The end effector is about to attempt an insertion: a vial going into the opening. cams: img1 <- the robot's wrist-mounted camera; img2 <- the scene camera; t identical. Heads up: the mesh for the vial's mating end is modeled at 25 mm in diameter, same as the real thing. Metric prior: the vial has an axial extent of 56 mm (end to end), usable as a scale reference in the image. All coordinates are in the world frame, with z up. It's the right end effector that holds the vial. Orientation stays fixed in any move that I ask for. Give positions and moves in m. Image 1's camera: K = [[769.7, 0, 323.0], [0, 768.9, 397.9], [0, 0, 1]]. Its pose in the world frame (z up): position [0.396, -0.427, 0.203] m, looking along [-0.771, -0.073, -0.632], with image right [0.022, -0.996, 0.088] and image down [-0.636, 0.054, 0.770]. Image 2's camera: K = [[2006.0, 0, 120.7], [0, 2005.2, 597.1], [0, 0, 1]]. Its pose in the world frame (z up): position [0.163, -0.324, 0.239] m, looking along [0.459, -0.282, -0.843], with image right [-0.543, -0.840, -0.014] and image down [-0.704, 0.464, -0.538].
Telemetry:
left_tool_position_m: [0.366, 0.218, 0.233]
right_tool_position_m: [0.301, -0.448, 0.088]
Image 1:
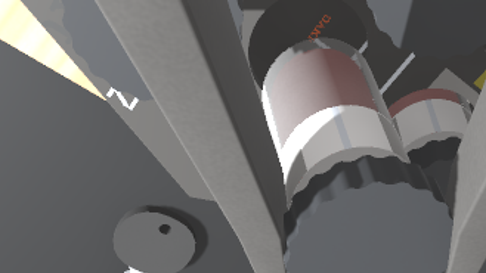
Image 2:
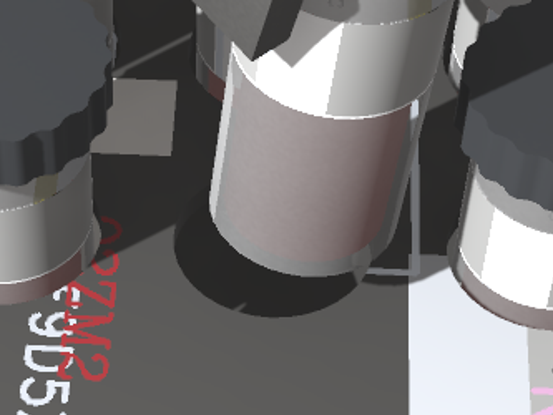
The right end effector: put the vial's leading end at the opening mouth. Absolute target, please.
[0.305, -0.447, 0.080]
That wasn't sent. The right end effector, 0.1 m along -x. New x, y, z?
[0.201, -0.448, 0.088]
